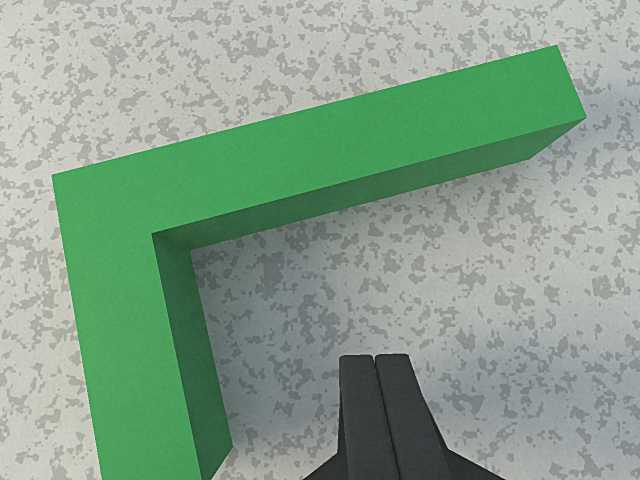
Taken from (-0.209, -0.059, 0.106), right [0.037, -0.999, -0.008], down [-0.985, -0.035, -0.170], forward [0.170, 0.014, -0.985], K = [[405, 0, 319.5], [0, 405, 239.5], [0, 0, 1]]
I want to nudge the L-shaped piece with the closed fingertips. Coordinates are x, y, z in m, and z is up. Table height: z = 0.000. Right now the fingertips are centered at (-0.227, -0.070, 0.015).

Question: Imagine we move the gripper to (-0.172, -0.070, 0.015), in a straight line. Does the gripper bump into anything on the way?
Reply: Yes

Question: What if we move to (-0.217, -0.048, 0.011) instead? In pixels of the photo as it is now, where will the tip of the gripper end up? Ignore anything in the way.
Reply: (272, 341)
